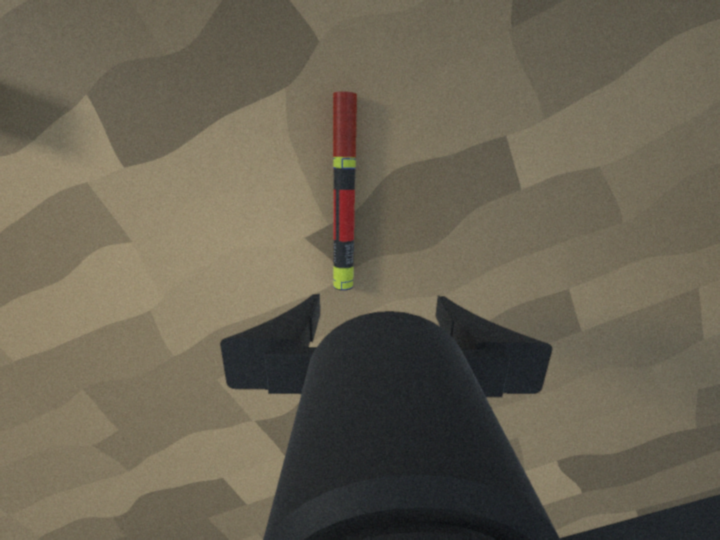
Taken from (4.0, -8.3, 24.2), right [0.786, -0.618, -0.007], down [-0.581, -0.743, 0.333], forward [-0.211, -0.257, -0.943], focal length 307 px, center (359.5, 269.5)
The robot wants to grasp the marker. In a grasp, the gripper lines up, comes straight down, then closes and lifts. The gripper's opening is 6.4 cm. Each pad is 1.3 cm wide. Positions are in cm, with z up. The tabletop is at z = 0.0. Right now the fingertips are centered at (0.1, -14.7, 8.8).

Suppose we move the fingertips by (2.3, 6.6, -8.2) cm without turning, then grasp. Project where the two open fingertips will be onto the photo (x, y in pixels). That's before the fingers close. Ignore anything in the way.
(300, 173) and (387, 174)

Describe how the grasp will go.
It's held firmly, and lifts cleanly.
